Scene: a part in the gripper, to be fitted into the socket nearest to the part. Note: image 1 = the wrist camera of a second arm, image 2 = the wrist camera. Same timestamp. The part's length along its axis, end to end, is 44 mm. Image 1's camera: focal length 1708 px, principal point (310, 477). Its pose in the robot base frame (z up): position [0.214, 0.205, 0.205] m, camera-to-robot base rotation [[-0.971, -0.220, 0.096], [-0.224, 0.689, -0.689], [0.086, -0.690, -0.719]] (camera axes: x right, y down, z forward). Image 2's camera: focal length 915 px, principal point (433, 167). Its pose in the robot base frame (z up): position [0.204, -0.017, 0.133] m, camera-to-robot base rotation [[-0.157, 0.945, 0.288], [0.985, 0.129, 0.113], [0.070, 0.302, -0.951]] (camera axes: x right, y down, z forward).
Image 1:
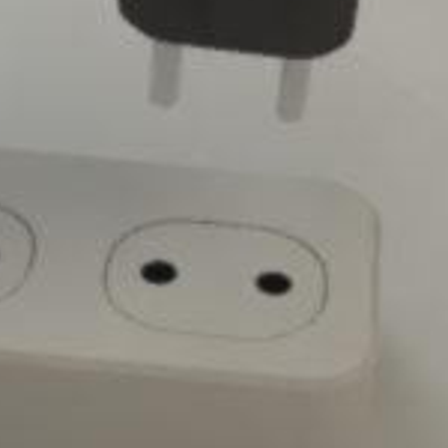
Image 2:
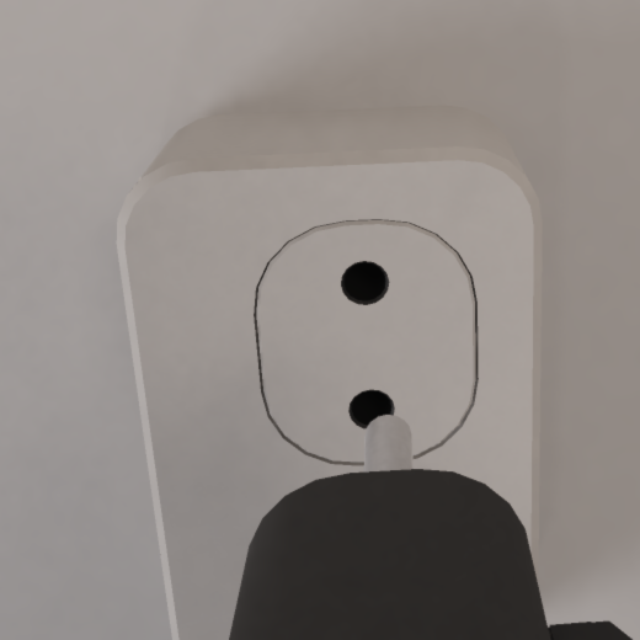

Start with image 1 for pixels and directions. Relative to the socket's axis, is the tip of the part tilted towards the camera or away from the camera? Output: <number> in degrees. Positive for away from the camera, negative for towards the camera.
-1
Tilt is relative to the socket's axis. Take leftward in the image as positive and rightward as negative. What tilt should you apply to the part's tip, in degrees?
-2°
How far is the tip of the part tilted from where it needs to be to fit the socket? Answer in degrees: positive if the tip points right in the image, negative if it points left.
-2°
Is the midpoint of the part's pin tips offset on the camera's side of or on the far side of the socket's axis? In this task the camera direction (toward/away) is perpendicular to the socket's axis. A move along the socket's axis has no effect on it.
camera's side
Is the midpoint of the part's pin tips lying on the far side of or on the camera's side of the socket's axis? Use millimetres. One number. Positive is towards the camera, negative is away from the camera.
2.3
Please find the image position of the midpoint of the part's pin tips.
(227, 108)
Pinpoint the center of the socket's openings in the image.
(216, 277)
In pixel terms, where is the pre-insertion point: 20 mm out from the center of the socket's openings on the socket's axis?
(222, 179)
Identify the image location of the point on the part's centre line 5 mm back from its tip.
(229, 79)
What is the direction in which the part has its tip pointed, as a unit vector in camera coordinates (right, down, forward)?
[-0.12, 0.70, 0.70]
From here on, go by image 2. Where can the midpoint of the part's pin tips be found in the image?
(392, 517)
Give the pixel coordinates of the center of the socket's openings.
(368, 348)
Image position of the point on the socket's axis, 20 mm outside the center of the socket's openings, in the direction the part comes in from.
(368, 434)
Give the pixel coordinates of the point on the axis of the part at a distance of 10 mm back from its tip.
(393, 590)
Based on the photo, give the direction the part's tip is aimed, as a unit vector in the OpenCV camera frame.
[-0.05, -0.27, 0.96]
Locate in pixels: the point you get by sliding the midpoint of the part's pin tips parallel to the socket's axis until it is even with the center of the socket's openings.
(385, 345)
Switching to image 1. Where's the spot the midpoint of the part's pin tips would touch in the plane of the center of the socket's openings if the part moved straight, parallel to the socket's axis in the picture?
(216, 286)
